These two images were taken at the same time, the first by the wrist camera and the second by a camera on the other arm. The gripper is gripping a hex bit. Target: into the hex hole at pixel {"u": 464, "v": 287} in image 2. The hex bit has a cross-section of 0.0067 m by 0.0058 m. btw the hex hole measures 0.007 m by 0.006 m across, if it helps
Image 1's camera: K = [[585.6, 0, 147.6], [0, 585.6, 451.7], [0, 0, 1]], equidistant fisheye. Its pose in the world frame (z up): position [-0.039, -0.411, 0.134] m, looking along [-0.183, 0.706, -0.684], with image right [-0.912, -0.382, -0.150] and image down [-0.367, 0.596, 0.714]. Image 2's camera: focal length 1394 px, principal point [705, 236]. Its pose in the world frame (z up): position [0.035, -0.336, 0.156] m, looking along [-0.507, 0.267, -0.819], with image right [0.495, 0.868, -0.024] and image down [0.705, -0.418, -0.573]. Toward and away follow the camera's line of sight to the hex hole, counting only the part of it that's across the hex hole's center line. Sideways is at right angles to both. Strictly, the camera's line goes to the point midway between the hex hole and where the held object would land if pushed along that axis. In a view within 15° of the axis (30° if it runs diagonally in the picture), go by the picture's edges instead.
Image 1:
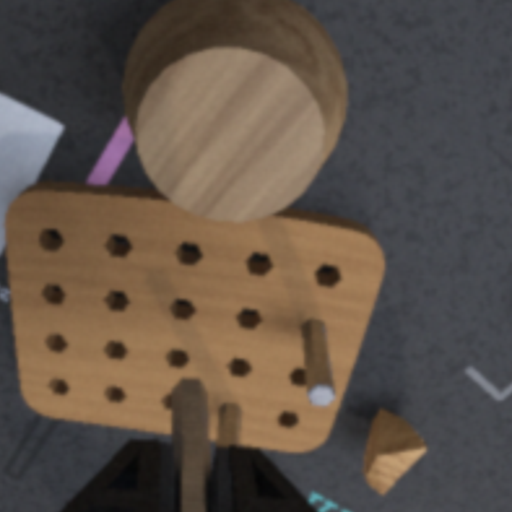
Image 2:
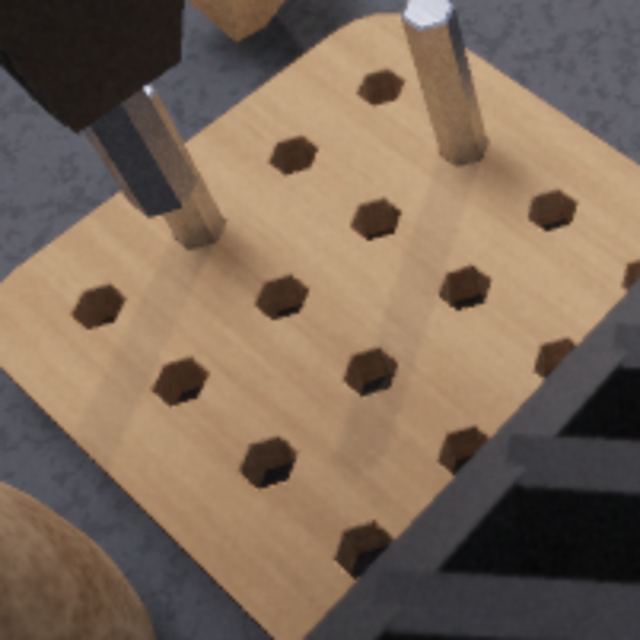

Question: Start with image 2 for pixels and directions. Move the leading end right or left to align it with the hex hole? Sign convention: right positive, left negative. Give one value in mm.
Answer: 25
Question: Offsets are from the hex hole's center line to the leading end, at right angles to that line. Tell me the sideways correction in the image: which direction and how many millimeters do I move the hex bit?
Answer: Right, 25 mm
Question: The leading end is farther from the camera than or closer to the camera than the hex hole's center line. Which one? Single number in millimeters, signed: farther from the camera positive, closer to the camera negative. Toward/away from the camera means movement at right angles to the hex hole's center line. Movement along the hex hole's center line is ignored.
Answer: -5
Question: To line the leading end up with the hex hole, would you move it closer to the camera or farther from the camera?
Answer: farther
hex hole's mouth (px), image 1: [177, 358]
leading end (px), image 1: [189, 388]
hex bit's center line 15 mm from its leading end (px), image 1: [190, 446]
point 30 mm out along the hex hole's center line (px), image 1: [162, 436]
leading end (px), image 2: [165, 195]
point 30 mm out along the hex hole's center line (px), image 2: [419, 139]
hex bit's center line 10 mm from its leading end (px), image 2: [121, 122]
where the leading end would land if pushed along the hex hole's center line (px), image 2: [283, 401]
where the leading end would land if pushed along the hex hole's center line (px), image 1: [206, 279]
